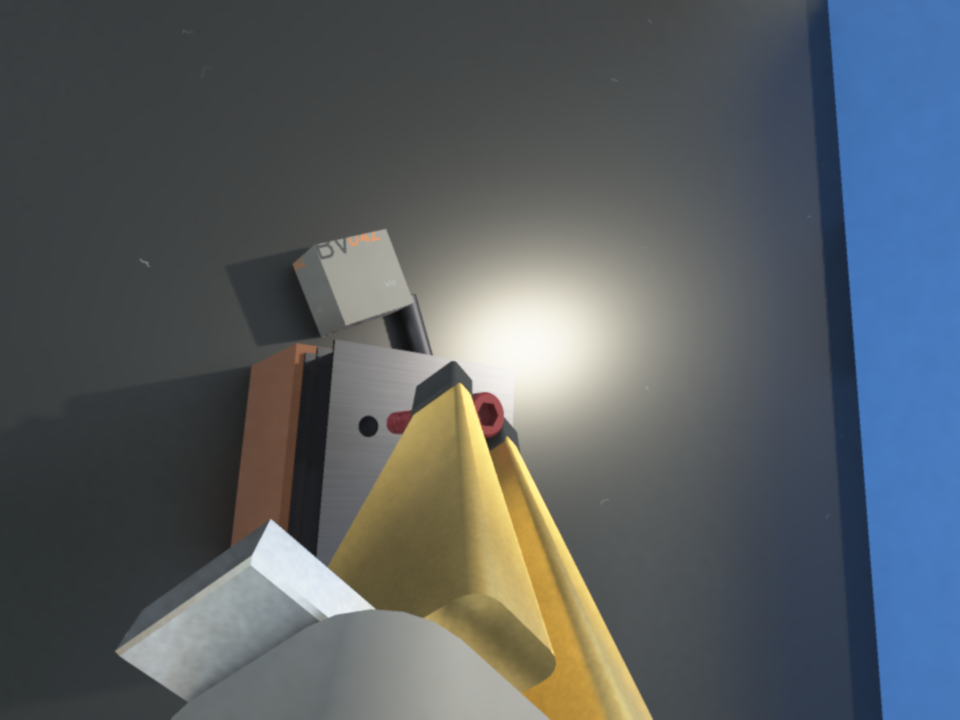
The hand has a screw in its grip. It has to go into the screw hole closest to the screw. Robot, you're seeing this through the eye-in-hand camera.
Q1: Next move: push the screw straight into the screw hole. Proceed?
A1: Yes. It's lined up and straight, so slide it straight in.
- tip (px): [395, 423]
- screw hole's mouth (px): [368, 426]
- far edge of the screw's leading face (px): [405, 422]
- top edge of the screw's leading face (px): [395, 412]
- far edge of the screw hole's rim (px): [378, 425]
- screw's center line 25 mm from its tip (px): [432, 419]
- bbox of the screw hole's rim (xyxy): [358, 415, 378, 437]
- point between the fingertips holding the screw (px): [467, 410]
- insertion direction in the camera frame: [-0.58, 0.14, 0.80]
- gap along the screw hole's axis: 0.023 m
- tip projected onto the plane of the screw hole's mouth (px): [368, 425]
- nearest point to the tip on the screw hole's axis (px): [396, 423]
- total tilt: 0 degrees
